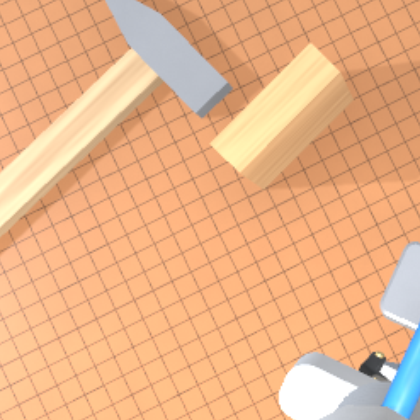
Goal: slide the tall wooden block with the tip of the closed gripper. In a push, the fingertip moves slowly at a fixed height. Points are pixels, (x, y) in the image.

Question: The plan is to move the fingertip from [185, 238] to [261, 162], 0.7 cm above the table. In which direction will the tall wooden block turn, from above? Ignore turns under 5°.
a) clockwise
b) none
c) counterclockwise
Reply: b
